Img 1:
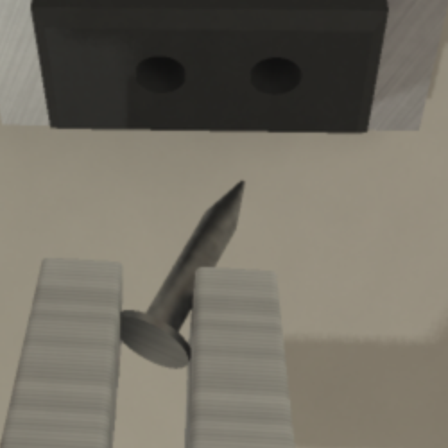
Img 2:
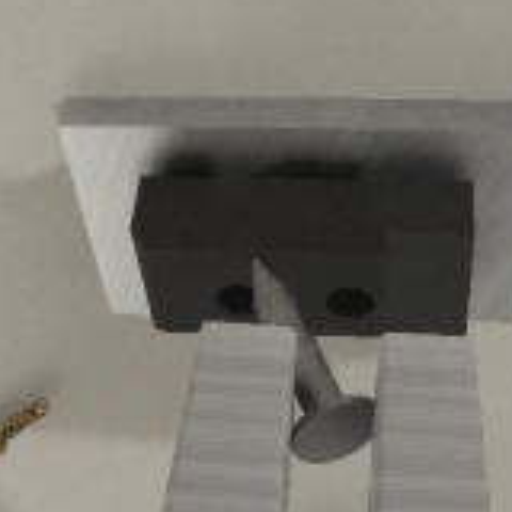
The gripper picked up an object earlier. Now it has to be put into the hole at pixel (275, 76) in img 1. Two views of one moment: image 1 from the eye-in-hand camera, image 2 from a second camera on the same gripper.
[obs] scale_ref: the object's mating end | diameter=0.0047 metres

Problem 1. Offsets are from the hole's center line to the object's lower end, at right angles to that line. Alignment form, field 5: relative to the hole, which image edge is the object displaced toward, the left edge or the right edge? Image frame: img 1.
Left edge

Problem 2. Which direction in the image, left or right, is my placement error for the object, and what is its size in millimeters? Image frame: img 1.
Left, 4.4 mm
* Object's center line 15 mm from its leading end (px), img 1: [193, 268]
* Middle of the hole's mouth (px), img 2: [239, 300]
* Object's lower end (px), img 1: [242, 182]
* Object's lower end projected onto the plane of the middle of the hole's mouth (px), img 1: [242, 153]
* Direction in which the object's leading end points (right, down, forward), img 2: [-0.38, -0.67, 0.64]
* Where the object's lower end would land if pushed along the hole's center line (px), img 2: [258, 228]

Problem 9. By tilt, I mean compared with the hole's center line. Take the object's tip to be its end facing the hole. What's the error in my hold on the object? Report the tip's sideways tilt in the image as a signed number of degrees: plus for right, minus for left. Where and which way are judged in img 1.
25°
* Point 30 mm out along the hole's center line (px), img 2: [216, 504]

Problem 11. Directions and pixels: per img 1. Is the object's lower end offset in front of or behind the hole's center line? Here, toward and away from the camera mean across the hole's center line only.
Behind
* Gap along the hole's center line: 5.1 mm

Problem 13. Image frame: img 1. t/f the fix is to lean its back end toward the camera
true
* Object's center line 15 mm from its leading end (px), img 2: [298, 353]
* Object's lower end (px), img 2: [254, 260]

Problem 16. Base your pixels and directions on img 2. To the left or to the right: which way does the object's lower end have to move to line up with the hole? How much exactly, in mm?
1.2 mm left

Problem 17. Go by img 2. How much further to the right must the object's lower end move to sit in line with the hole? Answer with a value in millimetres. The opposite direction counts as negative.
-1.2
